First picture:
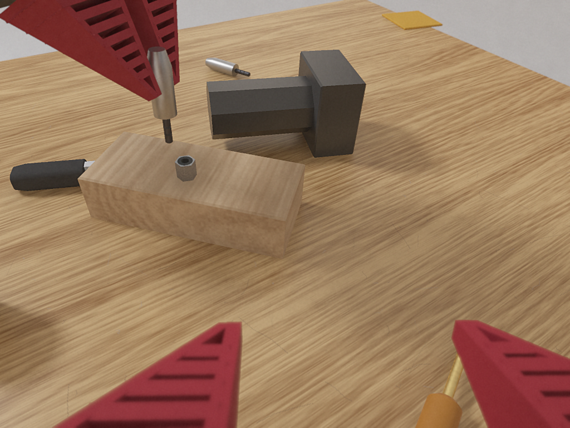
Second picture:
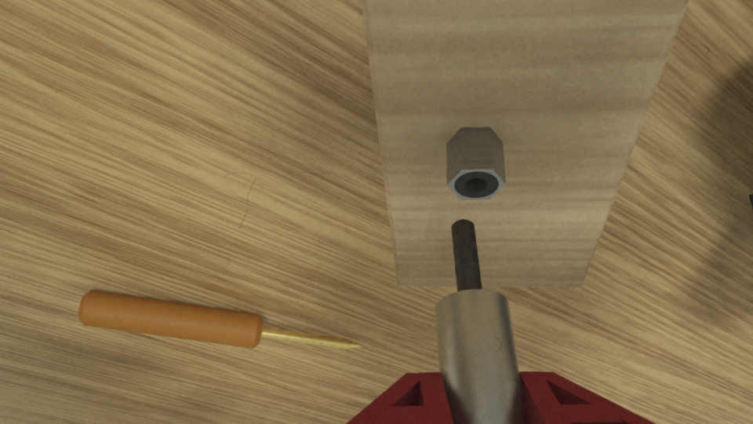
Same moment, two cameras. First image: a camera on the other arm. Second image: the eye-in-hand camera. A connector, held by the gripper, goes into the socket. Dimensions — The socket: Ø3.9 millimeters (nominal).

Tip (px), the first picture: [169, 142]
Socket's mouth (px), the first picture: [185, 160]
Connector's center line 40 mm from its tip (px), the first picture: [157, 54]
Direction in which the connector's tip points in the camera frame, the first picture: [-0.04, 0.78, 0.63]
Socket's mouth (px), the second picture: [476, 184]
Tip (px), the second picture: [462, 223]
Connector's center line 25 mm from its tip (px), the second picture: [480, 383]
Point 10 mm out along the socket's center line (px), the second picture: [478, 235]
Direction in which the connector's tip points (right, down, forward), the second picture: [-0.01, -0.81, 0.58]
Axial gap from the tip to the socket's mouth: 11.2 mm
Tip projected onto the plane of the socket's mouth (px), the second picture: [460, 165]
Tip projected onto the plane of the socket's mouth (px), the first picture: [172, 162]
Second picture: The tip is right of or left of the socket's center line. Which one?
Left
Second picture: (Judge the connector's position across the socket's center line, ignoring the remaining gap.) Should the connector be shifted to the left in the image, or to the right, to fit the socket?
It should be shifted to the right.
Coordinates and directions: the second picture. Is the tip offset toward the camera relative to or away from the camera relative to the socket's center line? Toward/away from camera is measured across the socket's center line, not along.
Toward
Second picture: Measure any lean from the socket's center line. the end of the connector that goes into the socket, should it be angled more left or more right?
right
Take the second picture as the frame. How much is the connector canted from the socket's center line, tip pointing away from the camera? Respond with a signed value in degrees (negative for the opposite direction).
1
